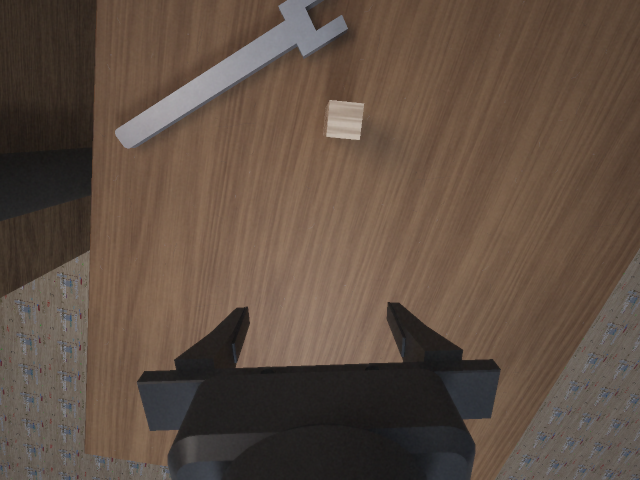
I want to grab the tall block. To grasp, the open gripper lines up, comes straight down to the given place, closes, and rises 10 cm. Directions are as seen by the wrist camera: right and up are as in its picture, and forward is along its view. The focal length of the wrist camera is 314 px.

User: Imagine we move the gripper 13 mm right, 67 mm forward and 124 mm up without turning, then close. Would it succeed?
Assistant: Yes.
